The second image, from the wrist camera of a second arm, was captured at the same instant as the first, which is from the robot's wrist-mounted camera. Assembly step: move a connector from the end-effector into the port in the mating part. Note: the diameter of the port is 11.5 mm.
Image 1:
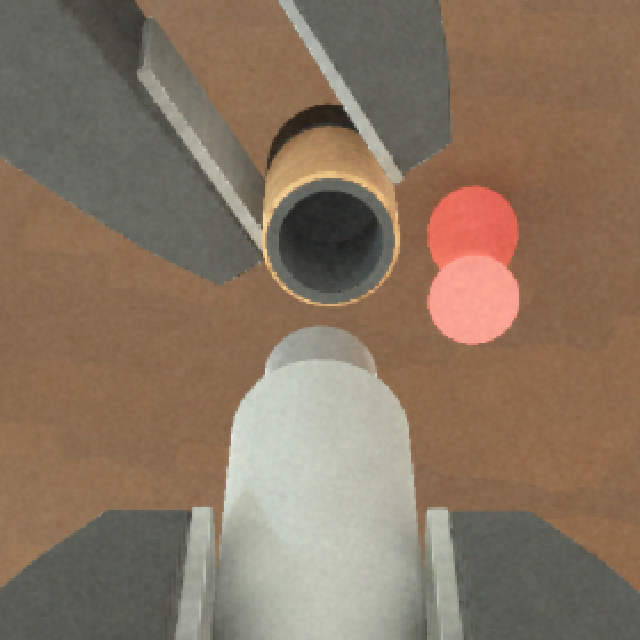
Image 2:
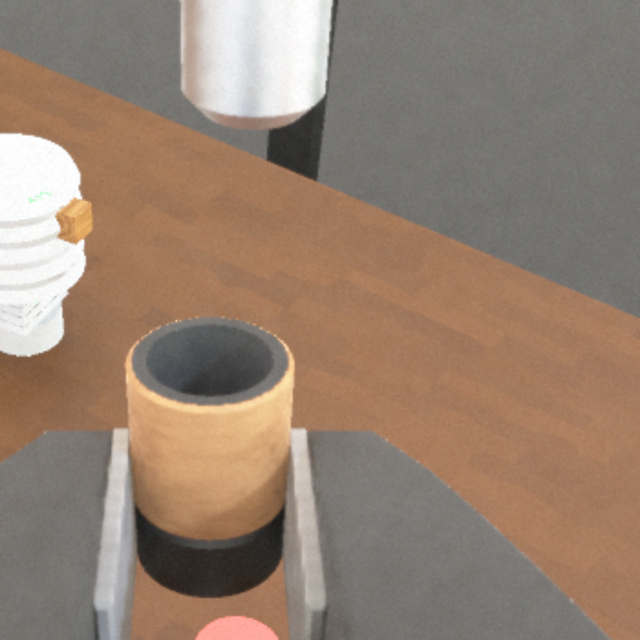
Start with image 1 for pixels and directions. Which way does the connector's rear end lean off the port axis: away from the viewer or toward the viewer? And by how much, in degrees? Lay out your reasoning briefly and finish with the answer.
If it were straight, the connector would be seen about 27° from end-on
It's seen about 27° from end-on
Its rear end leans 27 - 27 = 0°
Final answer: 0 degrees
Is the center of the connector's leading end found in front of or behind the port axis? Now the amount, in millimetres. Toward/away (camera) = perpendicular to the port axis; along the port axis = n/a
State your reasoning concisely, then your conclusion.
Image 1: tip at (320, 370), port at (330, 242)
Image 2: tip at (252, 109), port at (209, 359)
Let g be the gap along the axis, d the offset away from image 1's camera, and s the offset to the right in image 1
s ≈ -1.2 mm
In image 1 it looks 12.1 mm out along the axis: 0.38 g + 0.93 d + 0.01 s = 12.1
In image 2 it looks 19.4 mm out along the axis: 0.83 g + 0.47 d + 0.29 s = 19.4
Solving: g = 21.4 mm, d = 4.3 mm
Final answer: 4.3 mm behind
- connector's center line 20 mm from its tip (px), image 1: (320, 475)
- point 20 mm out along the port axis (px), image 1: (332, 323)
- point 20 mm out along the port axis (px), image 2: (209, 140)
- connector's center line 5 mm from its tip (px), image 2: (254, 43)
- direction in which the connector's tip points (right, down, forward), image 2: [0.00, 0.72, 0.69]
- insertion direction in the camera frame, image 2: [0.00, 0.73, 0.69]
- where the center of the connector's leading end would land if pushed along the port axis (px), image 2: (246, 339)
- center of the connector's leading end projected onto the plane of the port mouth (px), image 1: (320, 282)
